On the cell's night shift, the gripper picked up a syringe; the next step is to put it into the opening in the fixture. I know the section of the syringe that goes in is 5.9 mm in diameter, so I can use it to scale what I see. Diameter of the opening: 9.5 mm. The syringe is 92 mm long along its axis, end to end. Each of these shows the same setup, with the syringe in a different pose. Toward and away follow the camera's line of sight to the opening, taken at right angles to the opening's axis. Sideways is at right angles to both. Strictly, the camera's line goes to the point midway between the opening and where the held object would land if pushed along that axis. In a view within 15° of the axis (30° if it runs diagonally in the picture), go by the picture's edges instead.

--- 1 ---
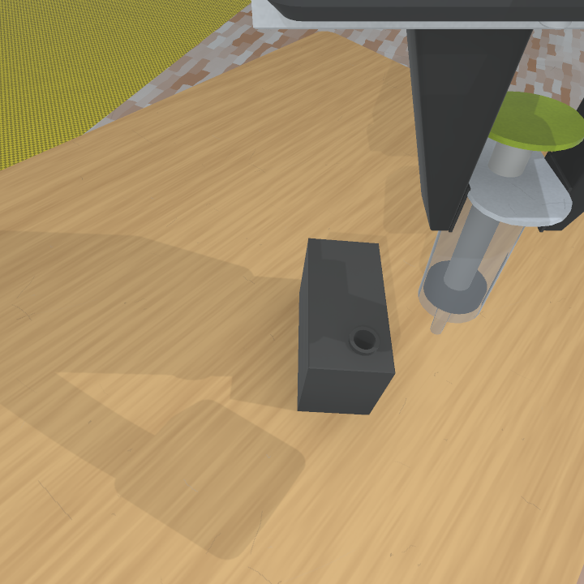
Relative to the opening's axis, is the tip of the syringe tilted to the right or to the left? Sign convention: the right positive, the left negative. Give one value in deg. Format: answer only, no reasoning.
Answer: +7
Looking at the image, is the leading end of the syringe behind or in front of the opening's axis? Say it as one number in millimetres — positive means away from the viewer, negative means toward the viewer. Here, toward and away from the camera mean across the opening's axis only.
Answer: +17.0
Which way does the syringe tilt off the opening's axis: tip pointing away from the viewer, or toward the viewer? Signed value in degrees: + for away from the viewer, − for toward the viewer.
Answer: -2

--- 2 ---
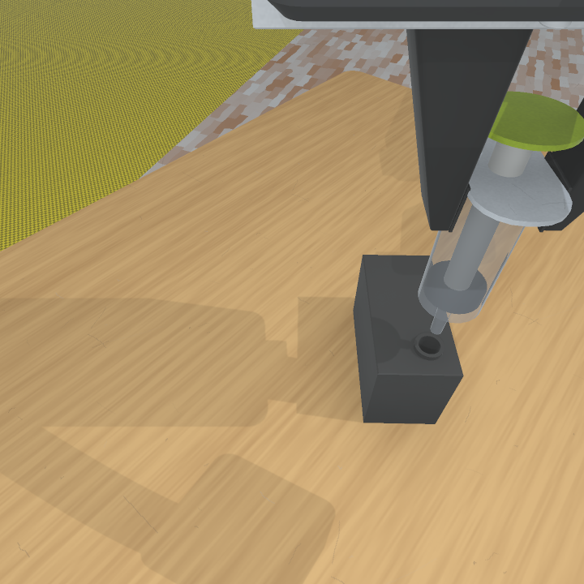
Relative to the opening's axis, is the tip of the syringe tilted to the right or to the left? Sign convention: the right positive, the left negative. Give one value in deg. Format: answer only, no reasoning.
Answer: 0
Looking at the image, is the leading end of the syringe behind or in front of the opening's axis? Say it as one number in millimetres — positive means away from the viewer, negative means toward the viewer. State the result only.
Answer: 0.0
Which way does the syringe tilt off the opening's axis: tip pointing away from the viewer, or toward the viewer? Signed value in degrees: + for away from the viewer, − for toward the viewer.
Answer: 0

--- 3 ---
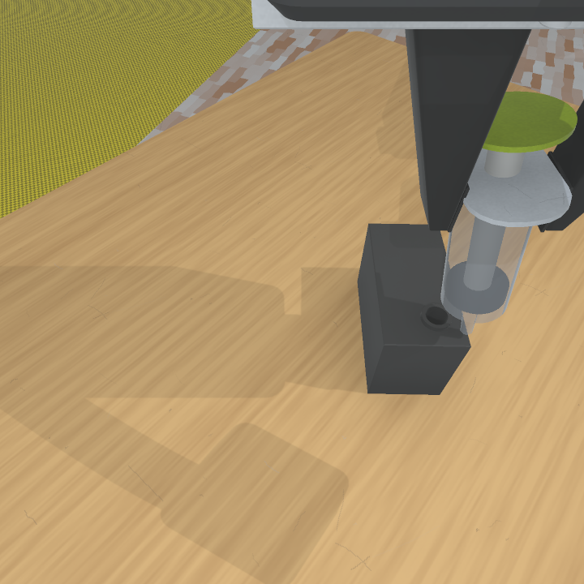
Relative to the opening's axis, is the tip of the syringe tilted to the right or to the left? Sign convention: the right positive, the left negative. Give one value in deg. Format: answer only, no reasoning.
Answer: +10
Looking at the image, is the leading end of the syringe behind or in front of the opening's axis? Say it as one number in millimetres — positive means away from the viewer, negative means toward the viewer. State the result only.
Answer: -0.9

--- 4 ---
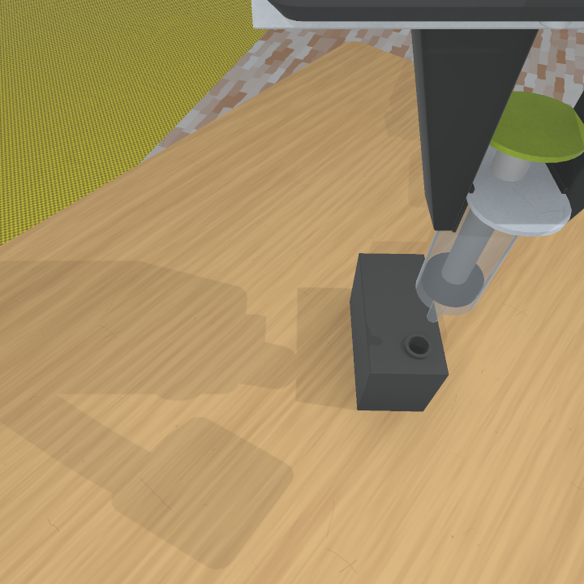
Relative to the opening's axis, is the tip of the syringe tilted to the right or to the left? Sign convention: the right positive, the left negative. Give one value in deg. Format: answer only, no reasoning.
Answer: 0
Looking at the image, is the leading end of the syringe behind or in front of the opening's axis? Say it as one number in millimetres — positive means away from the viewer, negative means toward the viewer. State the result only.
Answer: -0.1

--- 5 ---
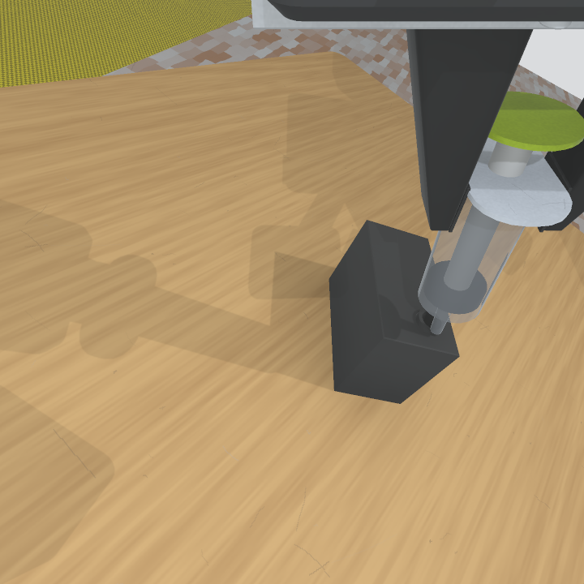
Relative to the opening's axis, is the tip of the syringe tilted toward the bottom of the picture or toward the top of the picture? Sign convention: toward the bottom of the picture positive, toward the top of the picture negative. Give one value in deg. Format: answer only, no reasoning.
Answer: +15
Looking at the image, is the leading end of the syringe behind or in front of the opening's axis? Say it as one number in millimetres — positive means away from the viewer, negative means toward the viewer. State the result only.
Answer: -4.1
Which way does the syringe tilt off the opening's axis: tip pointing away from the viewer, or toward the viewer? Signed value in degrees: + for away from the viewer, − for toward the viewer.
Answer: +14

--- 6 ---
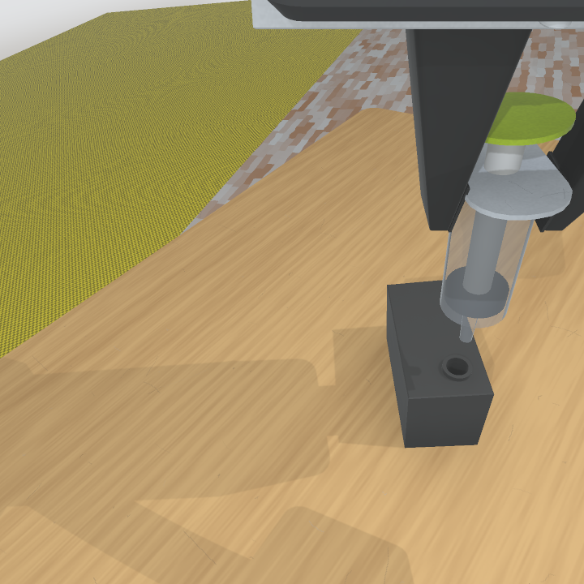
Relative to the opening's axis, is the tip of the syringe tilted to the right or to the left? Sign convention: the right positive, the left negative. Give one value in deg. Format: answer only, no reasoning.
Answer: 0
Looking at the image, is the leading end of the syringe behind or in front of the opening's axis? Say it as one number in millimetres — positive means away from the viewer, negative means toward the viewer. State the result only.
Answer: -2.4
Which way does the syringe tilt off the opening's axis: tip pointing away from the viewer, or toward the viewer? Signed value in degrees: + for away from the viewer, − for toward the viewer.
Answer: 0

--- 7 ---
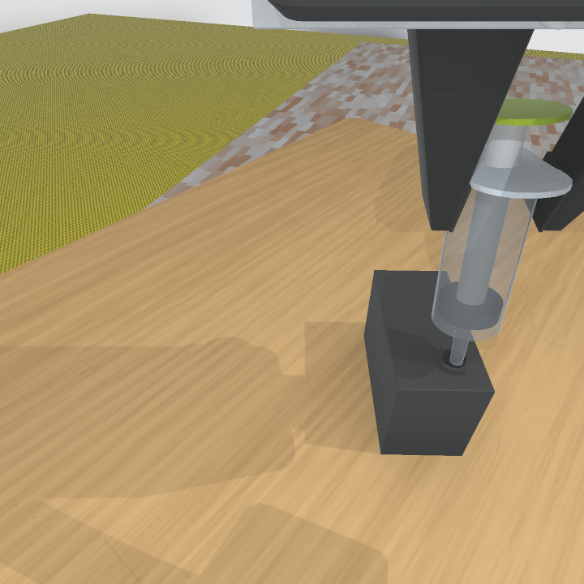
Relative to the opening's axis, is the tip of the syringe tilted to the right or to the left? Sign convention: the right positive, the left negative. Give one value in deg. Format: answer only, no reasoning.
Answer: +6
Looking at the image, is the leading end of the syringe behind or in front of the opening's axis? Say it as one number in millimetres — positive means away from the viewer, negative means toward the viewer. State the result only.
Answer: -1.8
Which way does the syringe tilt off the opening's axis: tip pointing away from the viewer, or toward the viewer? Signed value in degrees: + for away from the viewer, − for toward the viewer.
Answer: -5

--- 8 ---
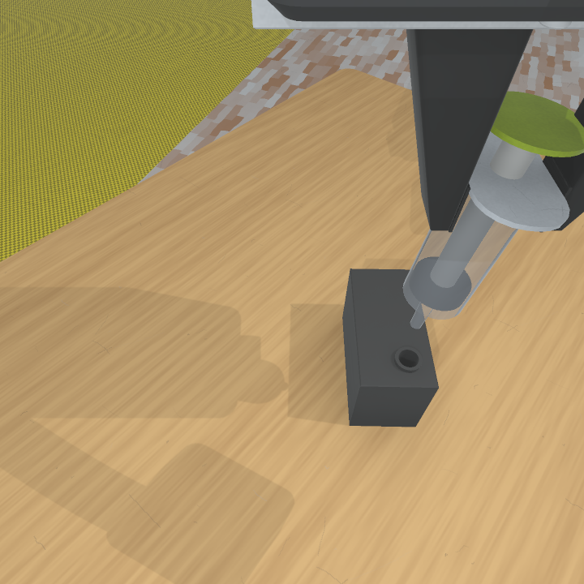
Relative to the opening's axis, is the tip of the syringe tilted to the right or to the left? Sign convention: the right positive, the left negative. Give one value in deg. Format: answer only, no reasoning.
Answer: -5
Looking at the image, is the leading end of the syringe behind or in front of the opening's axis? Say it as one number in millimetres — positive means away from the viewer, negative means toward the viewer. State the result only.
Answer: -1.9
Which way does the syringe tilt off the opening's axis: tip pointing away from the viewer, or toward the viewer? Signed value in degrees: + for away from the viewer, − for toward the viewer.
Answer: -3
